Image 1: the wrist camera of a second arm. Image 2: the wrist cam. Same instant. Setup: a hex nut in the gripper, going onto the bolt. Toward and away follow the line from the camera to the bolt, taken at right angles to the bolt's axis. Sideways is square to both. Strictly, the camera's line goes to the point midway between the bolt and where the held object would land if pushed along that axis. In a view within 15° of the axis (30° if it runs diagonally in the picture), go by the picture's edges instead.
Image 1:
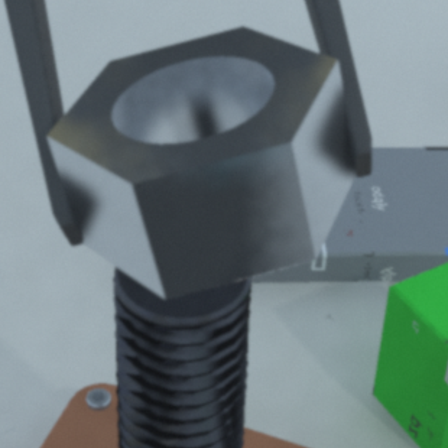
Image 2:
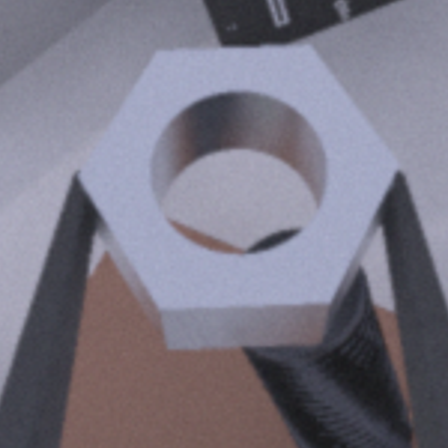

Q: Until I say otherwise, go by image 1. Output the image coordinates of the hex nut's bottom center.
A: (220, 209)
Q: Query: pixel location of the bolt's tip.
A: (182, 271)
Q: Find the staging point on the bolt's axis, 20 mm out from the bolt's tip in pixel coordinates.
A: (184, 157)
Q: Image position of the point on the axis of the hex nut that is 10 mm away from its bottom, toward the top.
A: (204, 145)
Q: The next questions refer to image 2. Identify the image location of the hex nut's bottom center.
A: (239, 222)
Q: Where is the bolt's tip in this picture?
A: (293, 290)
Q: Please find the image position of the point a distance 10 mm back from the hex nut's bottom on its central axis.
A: (239, 192)
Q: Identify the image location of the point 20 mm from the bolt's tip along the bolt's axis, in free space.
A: (264, 221)
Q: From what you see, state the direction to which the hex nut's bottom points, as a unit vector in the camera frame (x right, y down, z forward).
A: [0.00, 0.48, 0.88]
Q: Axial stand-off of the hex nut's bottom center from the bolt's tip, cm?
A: 1.38 cm
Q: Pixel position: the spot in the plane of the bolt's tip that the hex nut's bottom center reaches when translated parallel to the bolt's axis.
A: (261, 269)
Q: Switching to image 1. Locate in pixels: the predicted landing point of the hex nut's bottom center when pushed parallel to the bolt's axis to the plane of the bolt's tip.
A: (217, 286)
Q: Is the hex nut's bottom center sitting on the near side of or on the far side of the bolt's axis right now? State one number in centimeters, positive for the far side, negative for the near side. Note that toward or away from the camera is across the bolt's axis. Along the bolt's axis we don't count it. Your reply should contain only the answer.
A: -0.28
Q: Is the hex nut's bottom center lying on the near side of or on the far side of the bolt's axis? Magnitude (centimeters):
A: 0.28 cm to the near side
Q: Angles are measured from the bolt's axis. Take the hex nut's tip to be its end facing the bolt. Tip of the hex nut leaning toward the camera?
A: Yes
